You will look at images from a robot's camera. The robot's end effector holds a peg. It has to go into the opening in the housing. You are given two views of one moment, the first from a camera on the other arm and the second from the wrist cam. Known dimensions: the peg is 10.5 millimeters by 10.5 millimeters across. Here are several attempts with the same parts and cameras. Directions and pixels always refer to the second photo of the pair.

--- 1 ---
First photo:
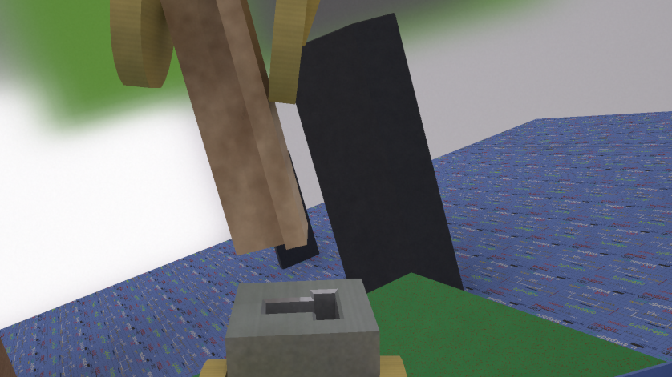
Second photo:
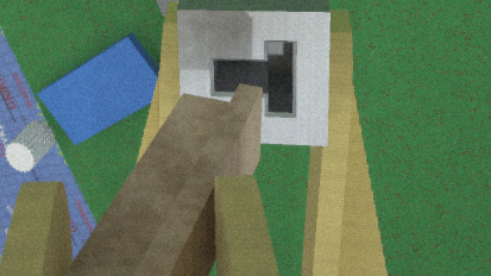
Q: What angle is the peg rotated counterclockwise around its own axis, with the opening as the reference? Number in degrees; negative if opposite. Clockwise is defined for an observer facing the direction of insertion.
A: -2
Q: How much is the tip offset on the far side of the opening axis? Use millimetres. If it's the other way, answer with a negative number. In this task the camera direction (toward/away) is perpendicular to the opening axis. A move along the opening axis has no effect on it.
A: 0.5
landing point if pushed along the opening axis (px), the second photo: [225, 79]

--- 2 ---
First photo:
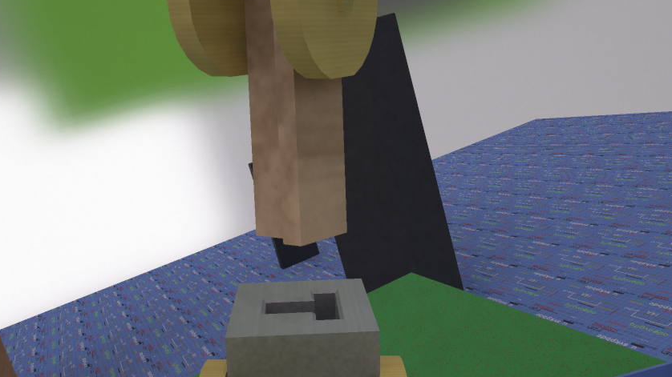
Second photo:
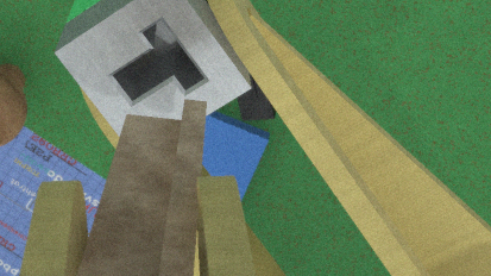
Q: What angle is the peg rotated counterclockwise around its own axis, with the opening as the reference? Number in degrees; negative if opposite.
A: -39
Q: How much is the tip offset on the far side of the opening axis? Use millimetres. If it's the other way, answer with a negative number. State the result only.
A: 3.7
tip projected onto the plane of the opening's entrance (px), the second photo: [166, 95]

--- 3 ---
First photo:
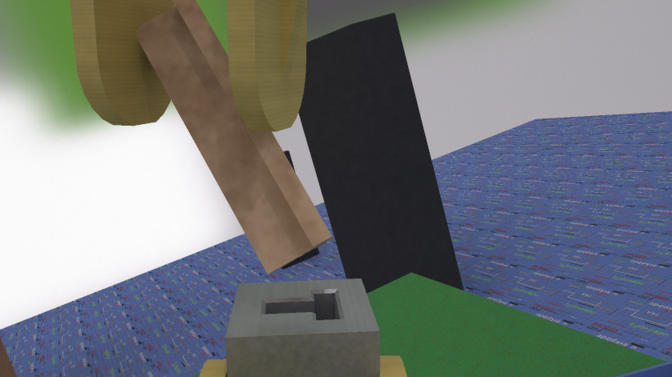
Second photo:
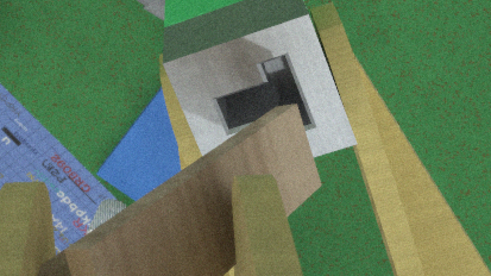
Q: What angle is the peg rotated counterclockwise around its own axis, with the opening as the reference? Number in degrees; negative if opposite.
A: 1
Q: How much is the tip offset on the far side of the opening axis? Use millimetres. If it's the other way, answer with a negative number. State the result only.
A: 1.9
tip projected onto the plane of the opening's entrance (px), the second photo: [266, 115]

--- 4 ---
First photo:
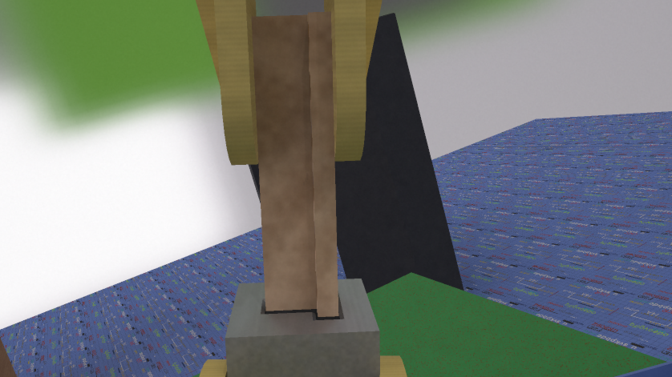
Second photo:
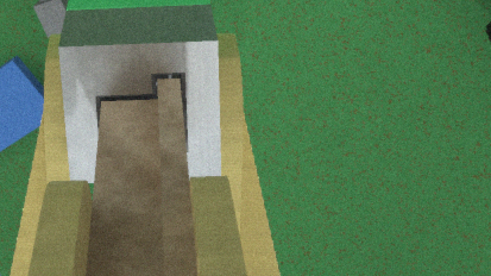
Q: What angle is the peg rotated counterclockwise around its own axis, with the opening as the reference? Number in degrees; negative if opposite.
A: 0
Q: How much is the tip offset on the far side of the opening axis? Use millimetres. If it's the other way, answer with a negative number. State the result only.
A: 0.0
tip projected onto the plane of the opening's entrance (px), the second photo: [141, 114]

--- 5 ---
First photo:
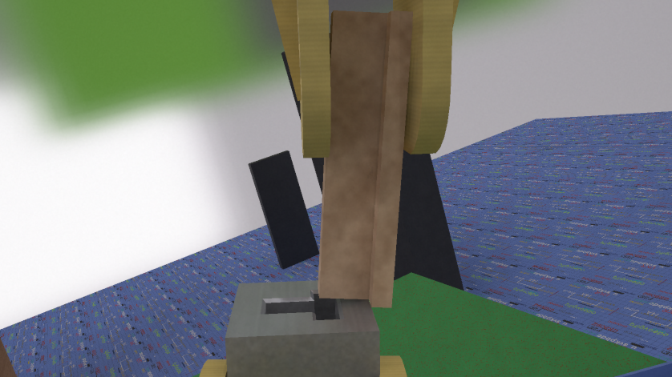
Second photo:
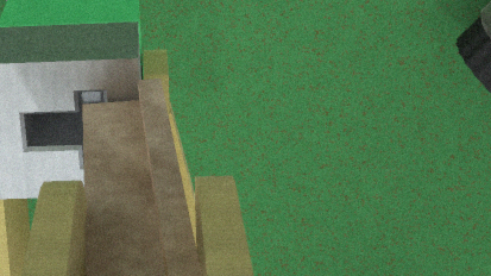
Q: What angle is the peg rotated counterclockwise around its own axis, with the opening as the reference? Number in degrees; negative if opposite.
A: 0
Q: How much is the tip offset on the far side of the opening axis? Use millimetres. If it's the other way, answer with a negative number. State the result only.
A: -3.4
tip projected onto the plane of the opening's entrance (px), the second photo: [123, 114]

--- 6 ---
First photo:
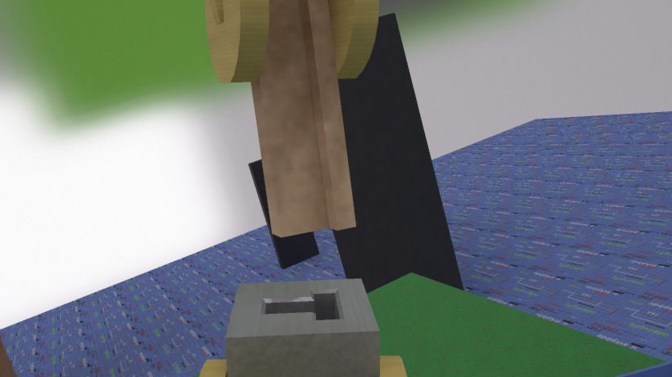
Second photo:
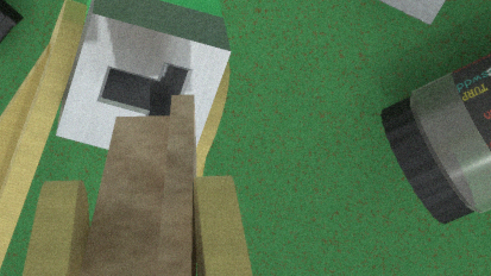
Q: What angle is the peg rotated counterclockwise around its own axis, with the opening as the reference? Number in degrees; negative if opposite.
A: 19
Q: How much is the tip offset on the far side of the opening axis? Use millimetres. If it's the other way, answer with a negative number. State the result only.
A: -0.6
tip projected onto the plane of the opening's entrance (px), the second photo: [154, 90]
